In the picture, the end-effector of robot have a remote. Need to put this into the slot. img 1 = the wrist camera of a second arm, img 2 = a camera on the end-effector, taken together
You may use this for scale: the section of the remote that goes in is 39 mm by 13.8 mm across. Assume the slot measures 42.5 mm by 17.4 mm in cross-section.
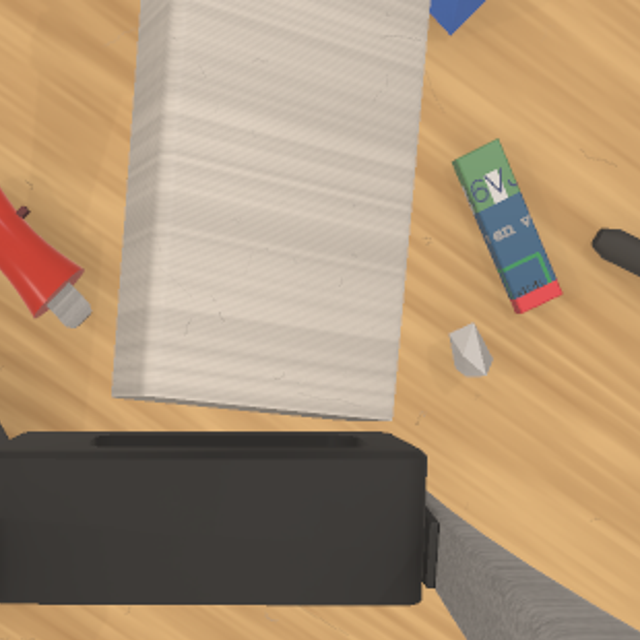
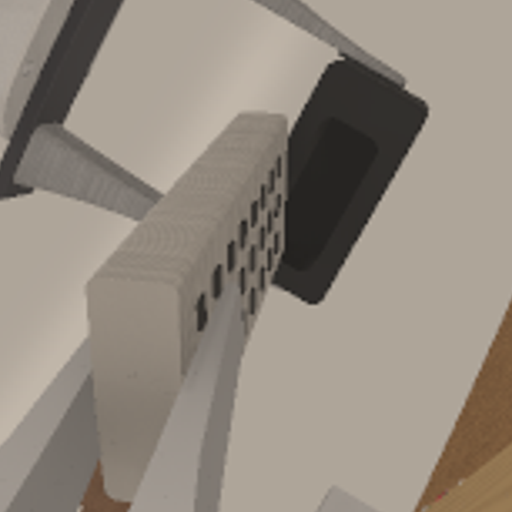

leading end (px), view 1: (254, 409)
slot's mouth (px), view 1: (227, 440)
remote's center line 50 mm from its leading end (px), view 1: (284, 44)
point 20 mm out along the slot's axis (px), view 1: (227, 310)
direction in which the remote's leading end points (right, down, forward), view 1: [-0.08, 1.00, 0.05]
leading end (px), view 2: (260, 183)
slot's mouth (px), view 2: (316, 196)
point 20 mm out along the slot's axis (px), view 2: (303, 210)
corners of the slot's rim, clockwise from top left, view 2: (326, 112), (382, 144), (307, 276), (253, 245)
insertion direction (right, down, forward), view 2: [0.06, -0.10, 0.99]
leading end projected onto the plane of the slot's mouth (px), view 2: (265, 180)
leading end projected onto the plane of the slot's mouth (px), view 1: (254, 451)
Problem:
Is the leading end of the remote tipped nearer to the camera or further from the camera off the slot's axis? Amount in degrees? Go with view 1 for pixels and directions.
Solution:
nearer, 7 deg
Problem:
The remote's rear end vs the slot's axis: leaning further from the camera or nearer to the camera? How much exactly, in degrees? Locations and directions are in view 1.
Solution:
further, 7 deg
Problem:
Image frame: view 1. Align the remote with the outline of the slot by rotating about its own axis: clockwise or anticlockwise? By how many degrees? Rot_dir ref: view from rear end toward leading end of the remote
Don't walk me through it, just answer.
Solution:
clockwise, 25 deg
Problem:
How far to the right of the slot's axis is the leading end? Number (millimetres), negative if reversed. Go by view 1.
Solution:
4.0
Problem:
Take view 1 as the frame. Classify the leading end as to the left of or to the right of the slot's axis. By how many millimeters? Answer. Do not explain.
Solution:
right, 4.0 mm
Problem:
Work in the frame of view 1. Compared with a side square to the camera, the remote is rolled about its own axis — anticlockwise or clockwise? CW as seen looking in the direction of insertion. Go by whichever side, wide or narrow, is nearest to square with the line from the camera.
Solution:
anticlockwise
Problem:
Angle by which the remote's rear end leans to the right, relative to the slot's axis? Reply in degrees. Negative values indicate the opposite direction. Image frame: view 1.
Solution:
4
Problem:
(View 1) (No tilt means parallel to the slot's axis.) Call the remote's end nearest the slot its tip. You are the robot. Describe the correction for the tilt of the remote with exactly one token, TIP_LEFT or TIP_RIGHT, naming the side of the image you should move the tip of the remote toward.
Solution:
TIP_RIGHT
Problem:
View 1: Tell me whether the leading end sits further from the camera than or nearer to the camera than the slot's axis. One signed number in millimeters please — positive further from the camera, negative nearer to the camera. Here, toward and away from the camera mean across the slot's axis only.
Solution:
-14.3
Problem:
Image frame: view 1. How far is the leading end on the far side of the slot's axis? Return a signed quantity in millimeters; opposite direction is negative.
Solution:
-14.3
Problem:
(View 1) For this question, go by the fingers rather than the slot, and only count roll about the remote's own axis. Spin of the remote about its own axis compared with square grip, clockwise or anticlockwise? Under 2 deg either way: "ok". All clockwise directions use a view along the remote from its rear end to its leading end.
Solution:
clockwise
